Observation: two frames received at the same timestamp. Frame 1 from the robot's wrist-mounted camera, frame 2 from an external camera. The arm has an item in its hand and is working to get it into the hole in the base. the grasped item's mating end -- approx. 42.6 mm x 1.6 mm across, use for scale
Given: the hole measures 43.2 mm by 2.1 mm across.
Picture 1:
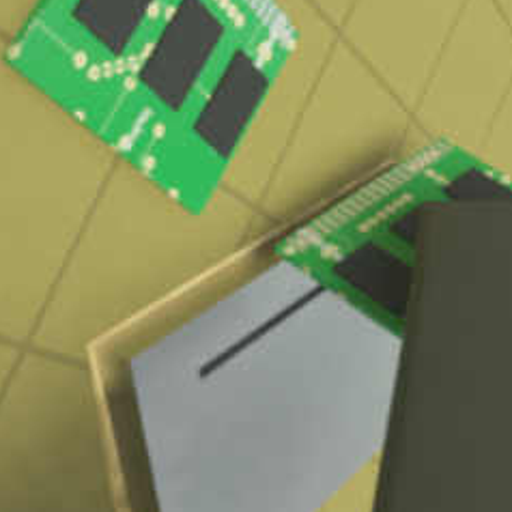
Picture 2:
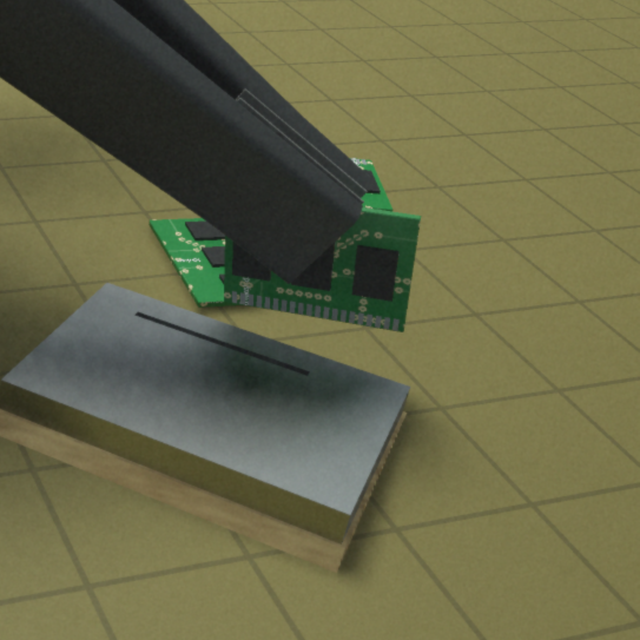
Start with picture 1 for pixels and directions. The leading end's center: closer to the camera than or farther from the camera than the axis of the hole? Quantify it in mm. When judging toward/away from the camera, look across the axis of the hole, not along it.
4 mm farther
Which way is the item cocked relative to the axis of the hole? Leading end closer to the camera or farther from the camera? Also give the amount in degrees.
6° closer
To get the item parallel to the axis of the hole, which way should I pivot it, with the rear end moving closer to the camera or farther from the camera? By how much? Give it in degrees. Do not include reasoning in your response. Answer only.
6° closer
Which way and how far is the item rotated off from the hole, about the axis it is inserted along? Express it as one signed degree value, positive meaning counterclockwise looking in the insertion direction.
+7°
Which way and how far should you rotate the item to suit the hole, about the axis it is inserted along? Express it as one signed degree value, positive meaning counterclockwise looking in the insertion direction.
-7°
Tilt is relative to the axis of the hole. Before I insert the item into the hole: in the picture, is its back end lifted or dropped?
Dropped
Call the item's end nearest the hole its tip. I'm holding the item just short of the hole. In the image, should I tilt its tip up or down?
Down
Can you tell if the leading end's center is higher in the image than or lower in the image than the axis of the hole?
Higher
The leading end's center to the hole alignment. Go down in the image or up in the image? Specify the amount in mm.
24 mm down
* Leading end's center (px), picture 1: x=363, y=190
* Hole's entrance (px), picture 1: x=287, y=312
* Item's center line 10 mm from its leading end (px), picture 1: x=408, y=219
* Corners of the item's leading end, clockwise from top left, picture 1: x=275, y=244, x=439, y=136, x=438, y=143, x=275, y=252
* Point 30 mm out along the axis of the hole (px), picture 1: x=437, y=360
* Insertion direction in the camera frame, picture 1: [-0.87, -0.25, 0.42]
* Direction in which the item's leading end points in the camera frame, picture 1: [-0.79, -0.52, 0.32]
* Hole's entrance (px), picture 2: x=220, y=342
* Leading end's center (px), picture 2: x=312, y=315
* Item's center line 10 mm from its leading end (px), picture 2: x=314, y=283
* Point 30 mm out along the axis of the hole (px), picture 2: x=245, y=228
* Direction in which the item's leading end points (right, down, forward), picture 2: [0.08, 0.76, 0.64]
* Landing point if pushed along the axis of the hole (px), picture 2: x=307, y=334
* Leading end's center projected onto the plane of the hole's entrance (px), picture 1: x=337, y=183
